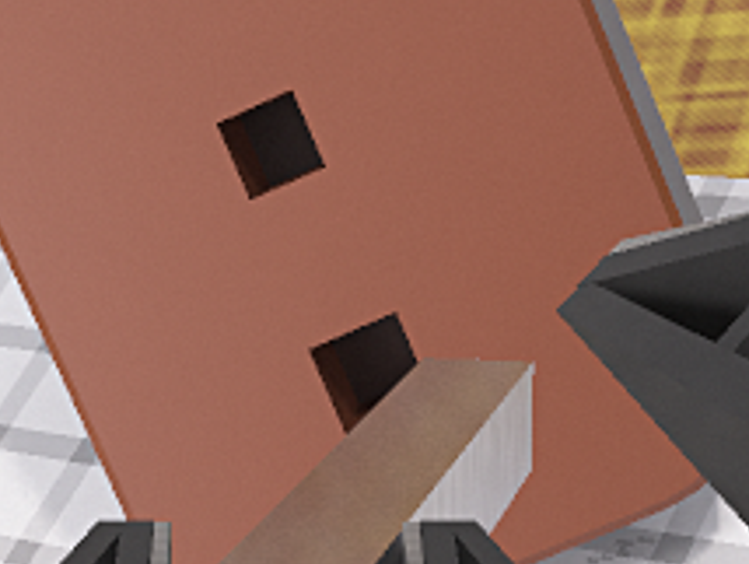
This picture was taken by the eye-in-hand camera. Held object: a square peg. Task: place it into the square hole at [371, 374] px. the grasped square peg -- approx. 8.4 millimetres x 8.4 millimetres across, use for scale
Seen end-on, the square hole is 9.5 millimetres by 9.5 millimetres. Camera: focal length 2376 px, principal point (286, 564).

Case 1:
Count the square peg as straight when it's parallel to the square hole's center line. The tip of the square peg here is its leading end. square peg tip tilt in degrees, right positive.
10

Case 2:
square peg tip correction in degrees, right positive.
-10

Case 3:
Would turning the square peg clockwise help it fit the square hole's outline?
No.

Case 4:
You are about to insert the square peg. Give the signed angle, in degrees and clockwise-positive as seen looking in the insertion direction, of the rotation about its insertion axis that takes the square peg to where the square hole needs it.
-24°

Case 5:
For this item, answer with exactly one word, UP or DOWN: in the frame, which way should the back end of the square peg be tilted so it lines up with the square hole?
UP

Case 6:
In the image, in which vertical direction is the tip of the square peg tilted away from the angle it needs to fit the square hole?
Up

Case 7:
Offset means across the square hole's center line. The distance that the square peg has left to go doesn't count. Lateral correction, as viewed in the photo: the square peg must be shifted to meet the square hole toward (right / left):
Left

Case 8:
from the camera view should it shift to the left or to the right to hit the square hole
to the left

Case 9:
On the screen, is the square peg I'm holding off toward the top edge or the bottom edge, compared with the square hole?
top
